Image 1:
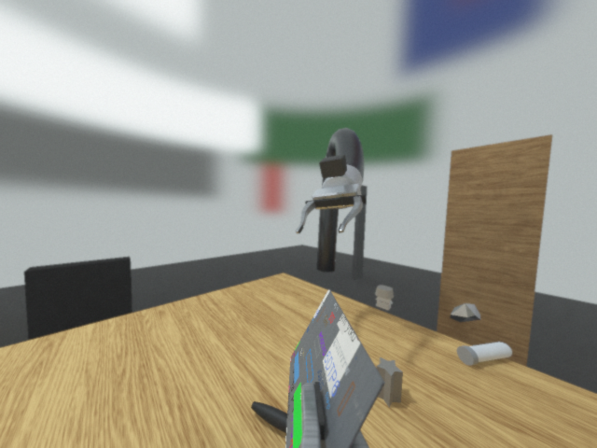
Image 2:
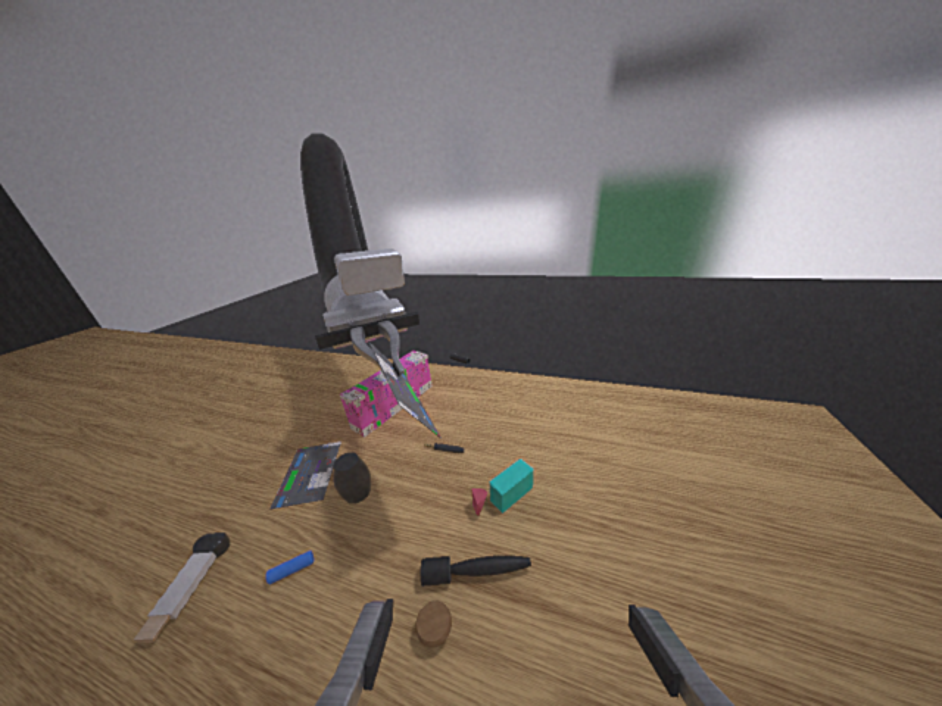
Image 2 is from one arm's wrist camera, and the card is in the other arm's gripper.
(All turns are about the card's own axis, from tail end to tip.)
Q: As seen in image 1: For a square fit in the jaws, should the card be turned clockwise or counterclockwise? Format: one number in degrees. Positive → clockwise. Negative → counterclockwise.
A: -29
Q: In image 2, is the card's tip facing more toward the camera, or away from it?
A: toward
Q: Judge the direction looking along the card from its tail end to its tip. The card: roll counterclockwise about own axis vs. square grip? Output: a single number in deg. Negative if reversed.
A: -29
